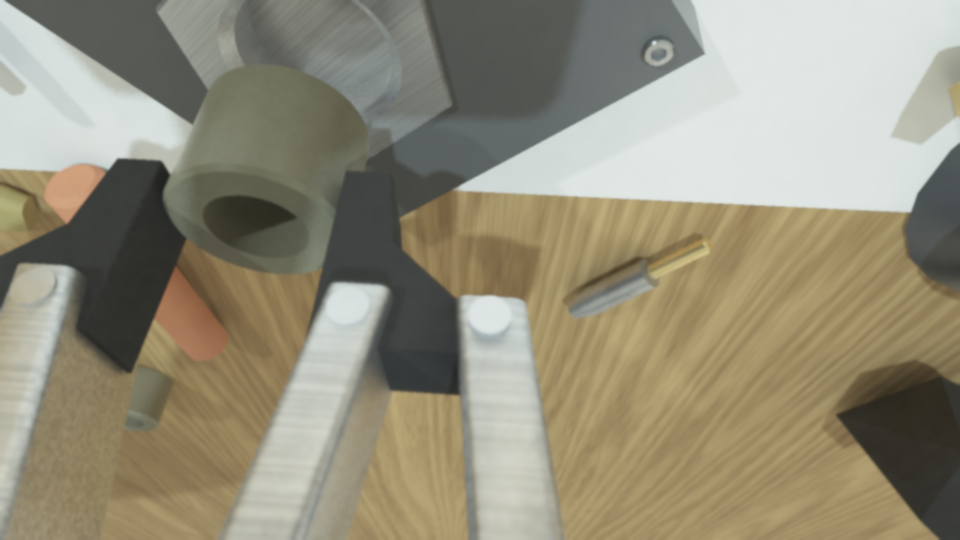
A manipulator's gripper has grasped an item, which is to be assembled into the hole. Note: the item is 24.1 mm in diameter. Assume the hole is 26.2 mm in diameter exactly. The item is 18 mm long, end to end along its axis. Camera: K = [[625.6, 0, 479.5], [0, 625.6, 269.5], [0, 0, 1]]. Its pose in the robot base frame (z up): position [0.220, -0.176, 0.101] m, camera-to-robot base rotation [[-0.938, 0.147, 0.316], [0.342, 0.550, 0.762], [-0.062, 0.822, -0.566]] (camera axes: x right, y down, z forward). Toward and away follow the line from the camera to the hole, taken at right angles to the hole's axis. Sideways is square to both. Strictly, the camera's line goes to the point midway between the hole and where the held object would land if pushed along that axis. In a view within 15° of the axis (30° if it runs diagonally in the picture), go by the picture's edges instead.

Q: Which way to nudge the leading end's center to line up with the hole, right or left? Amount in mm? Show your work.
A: Leading end at (289, 130), hole at (311, 62)
Gap along the axis ≈ 17.4 mm
Pushed straight in, it lands at (313, 57)
Its miss has a component of 0.3 px right
Scale that way ≈ 6.4 px/mm
Offset = 0.3 / 6.4 = 0.0 mm
So: 0.0 mm

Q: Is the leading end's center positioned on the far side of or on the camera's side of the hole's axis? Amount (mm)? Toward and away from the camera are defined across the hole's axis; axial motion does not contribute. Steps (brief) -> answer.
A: Leading end at (289, 130), hole at (311, 62)
Gap along the axis ≈ 17.4 mm
Pushed straight in, it lands at (313, 57)
Its miss has a component of 5.4 px towards the camera
Scale that way ≈ 4.66 px/mm
Offset = 5.4 / 4.66 = 1.2 mm
So: Camera's side, 1.2 mm

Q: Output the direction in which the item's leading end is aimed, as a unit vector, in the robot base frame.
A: [-0.01, -0.02, -1.00]

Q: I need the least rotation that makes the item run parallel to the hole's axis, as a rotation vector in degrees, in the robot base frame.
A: [1, -1, 0]

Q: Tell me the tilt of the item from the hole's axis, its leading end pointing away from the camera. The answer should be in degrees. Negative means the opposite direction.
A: -1

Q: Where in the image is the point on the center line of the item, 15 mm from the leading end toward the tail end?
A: (263, 208)

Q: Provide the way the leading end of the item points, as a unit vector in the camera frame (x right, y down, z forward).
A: [0.07, -0.84, 0.54]
